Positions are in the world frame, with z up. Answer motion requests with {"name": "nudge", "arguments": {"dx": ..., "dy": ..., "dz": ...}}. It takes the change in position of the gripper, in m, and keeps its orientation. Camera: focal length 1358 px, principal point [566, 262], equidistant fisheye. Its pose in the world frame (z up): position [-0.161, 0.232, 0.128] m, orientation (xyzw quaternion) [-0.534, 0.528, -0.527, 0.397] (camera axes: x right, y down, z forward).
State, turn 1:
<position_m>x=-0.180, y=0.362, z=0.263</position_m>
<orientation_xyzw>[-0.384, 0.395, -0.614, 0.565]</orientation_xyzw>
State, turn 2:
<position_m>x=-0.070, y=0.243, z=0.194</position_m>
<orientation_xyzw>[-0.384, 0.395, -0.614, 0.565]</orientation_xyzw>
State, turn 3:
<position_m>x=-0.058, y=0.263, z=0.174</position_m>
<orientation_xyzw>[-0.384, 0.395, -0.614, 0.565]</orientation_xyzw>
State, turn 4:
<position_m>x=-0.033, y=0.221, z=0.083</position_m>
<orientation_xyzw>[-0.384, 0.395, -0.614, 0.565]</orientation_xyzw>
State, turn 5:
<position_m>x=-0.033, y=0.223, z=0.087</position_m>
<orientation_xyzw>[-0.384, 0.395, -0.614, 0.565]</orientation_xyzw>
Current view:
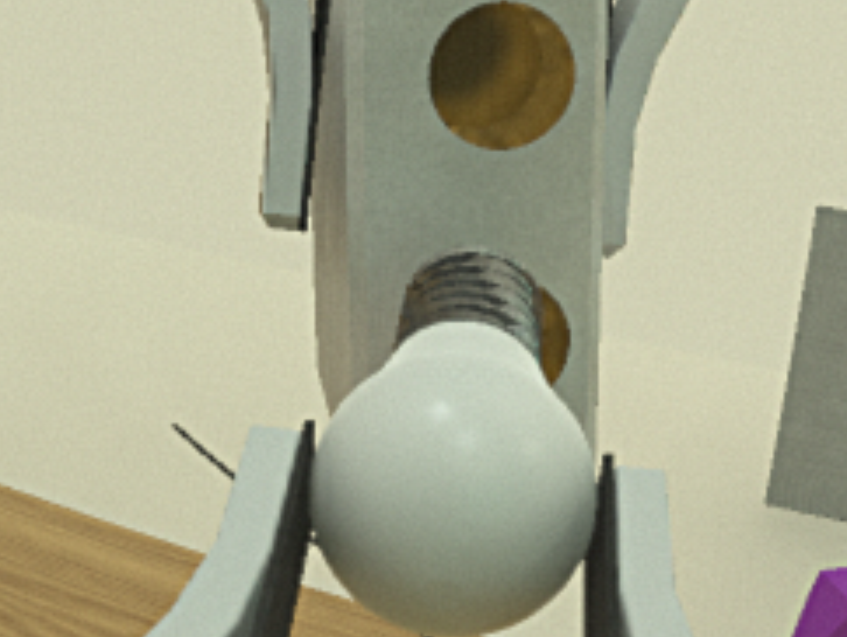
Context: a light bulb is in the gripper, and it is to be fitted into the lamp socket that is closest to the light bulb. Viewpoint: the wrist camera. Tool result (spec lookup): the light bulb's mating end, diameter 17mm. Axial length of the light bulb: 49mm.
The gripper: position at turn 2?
x=-0.070, y=0.243, z=0.194
